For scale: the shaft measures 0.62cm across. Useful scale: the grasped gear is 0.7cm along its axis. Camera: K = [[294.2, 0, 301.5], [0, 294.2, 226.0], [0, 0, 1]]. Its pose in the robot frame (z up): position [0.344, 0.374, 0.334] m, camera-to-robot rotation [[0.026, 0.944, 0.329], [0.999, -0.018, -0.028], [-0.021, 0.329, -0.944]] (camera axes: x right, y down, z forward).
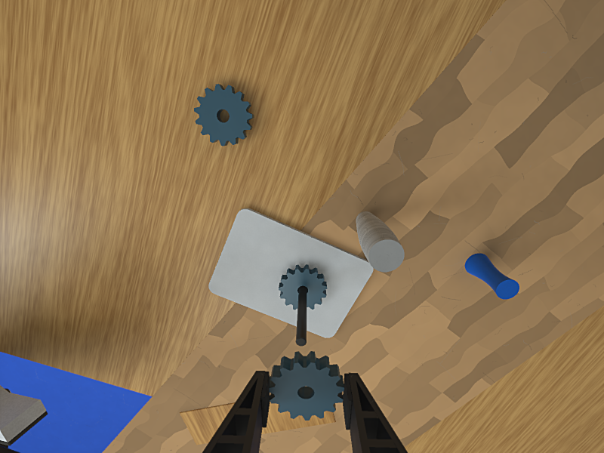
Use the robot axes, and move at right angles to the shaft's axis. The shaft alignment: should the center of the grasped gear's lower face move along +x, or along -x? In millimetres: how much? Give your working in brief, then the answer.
Move right ≈ -3.0 mm, along [0.04, 1.00, 0.00]
Move to the far side ≈ -2.4 mm, along [1.00, -0.04, 0.00]
x: -3.0 × 0.04 + -2.4 × 1.0 = -2.5 mm
So: 2.5 mm -x

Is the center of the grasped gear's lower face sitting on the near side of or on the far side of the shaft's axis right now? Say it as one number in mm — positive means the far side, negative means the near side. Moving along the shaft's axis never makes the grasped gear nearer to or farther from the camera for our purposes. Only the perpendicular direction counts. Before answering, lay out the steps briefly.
Leading end at [306, 380], shaft at [301, 342]
Gap along the axis ≈ 23.6 mm
Pushed straight on, it lands at [306, 346]
Its miss has a component of 3.4 px to the far side
Scale that way ≈ 1.44 px/mm
Offset = 3.4 / 1.44 = 2.4 mm
So: 2.4

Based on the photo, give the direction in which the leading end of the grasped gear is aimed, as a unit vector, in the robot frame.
[0.00, 0.00, -1.00]

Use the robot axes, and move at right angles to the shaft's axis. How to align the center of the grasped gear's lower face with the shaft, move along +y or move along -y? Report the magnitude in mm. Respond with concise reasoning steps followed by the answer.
Move right ≈ -3.0 mm, along [0.04, 1.00, 0.00]
Move to the far side ≈ -2.4 mm, along [1.00, -0.04, 0.00]
y: -3.0 × 1.0 + -2.4 × -0.04 = -2.9 mm
So: 2.9 mm -y

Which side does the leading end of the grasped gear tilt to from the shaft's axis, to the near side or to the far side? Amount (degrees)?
0 degrees

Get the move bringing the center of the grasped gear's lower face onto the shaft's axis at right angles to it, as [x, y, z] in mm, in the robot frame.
[-2.5, -2.9, 0.0]

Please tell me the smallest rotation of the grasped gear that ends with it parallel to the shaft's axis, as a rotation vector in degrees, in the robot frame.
[0, 0, 0]

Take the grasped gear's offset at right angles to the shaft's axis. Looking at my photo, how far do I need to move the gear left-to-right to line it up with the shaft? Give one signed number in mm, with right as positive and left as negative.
-3.0 mm

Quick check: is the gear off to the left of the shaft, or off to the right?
It's off to the right.
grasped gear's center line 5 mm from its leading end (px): [305, 388]
